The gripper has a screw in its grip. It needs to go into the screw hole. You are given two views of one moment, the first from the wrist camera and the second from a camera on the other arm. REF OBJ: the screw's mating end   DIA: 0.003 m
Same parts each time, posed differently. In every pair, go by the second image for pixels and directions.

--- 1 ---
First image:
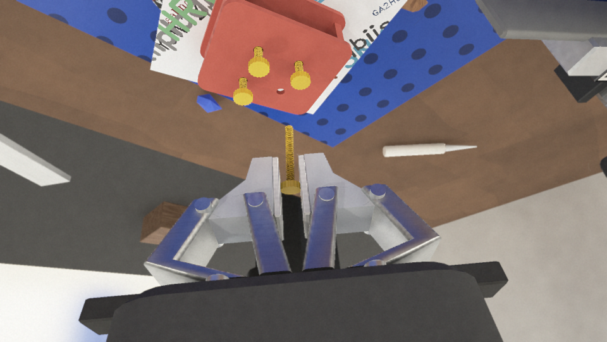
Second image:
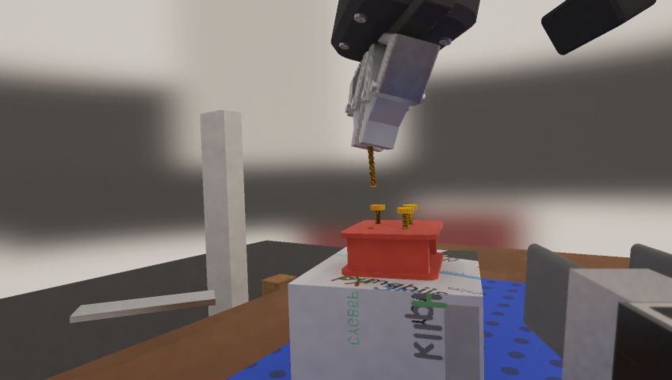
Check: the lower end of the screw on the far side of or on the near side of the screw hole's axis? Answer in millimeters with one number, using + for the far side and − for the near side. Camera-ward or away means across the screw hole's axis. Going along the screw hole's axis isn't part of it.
-1.7
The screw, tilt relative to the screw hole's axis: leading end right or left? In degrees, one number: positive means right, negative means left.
3
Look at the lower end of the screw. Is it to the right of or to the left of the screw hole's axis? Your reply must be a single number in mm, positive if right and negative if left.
1.8
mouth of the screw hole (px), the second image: (370,228)
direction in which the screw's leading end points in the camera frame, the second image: [0.09, 1.00, 0.00]

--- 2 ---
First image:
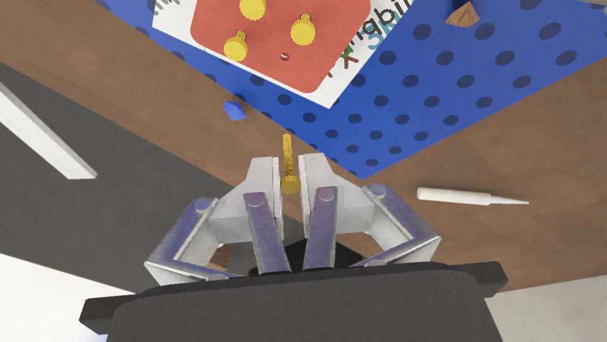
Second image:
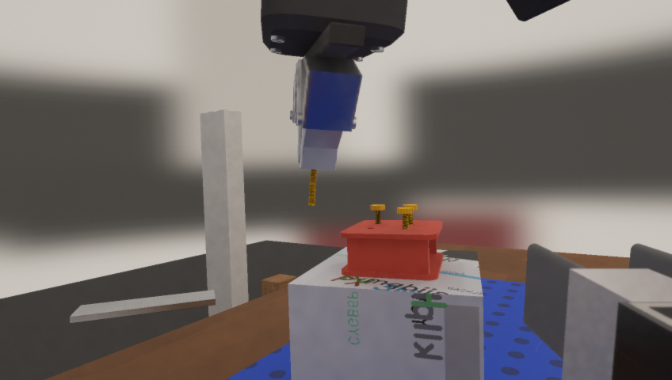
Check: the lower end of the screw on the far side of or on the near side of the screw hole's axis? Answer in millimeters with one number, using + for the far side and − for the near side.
-5.4
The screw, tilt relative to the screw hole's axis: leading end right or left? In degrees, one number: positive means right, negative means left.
-6
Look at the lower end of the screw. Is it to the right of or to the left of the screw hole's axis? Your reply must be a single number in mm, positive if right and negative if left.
-26.3
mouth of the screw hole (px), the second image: (370,228)
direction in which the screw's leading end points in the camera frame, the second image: [-0.08, 0.98, 0.20]

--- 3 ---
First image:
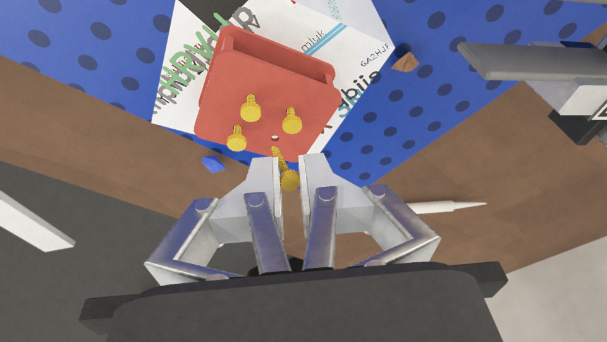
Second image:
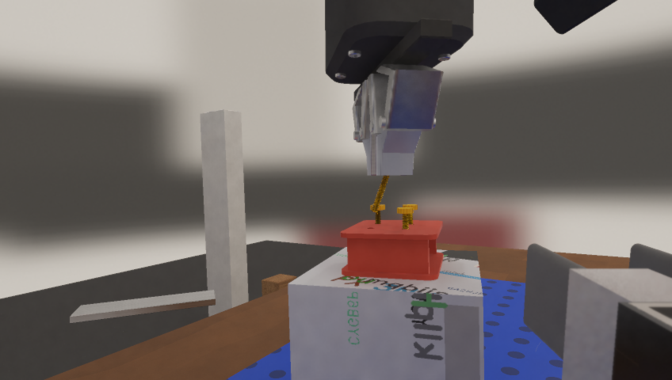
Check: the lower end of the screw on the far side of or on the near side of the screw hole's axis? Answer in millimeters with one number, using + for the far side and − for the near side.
0.7
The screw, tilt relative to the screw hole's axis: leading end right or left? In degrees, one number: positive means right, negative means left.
-20
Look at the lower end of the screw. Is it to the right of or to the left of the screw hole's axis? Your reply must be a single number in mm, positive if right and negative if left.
1.7
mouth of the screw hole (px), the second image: (370,228)
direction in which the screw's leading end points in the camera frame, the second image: [-0.31, 0.93, 0.20]

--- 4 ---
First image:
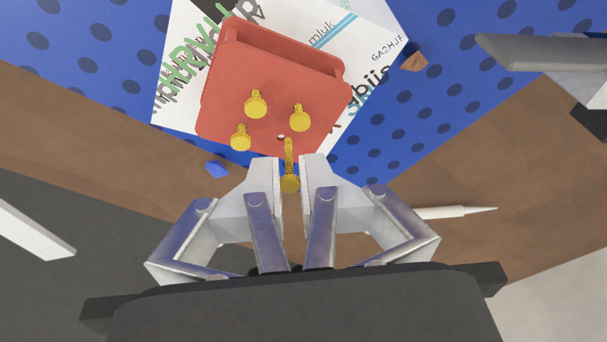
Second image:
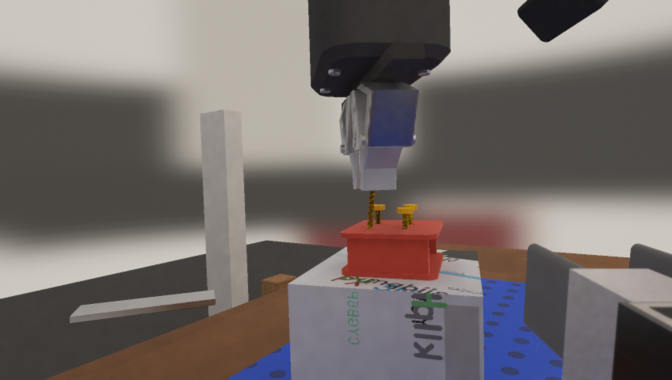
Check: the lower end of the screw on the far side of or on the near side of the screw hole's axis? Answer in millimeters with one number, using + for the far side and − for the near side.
-2.7
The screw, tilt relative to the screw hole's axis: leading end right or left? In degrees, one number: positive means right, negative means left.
-5
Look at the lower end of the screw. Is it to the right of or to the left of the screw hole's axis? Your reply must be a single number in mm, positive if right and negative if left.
-0.4
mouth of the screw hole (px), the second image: (370,228)
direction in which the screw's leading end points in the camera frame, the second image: [-0.07, 1.00, 0.01]

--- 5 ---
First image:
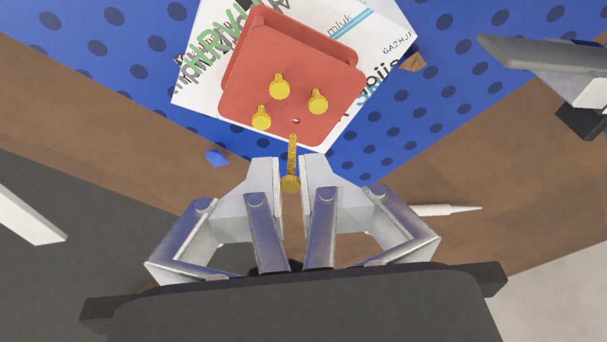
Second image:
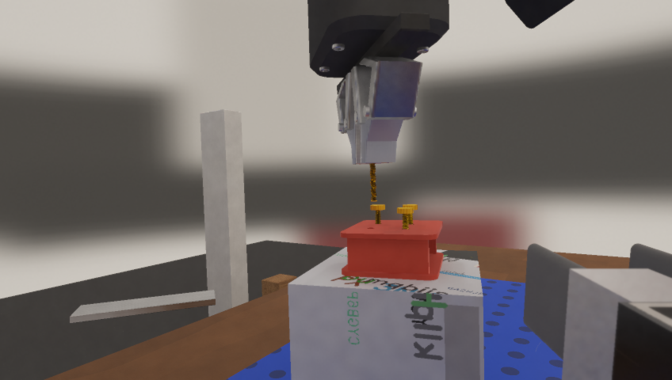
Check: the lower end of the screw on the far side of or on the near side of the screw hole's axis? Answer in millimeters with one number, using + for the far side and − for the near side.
2.9
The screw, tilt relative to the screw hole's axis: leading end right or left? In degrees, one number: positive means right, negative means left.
1
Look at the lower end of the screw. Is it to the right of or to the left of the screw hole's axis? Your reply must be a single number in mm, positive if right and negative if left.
1.8
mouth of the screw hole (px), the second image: (370,228)
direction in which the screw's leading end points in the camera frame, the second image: [0.03, 1.00, -0.06]
